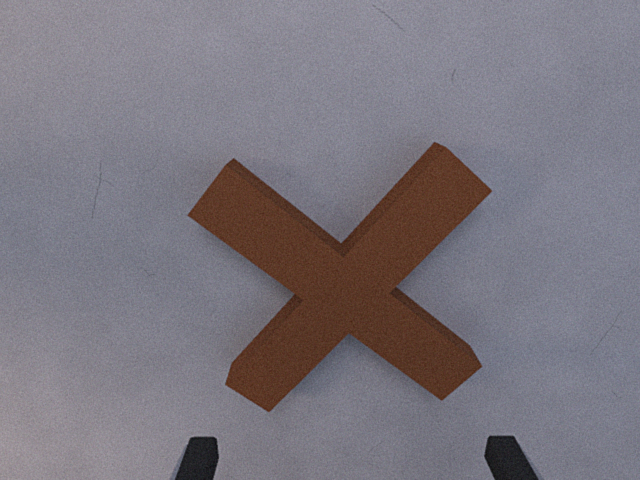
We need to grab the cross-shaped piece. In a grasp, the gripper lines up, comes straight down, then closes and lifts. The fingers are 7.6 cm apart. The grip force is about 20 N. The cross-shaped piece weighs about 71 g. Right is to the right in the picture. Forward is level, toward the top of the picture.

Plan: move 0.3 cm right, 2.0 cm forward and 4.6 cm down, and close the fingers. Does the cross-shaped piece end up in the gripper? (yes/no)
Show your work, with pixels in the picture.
Open fingertips: [250, 302] and [453, 302]
Their height above the table: 1.8 cm
Way in: clear.
Between the pads: nothing. They close 0.4 cm short of it.
Answer: no
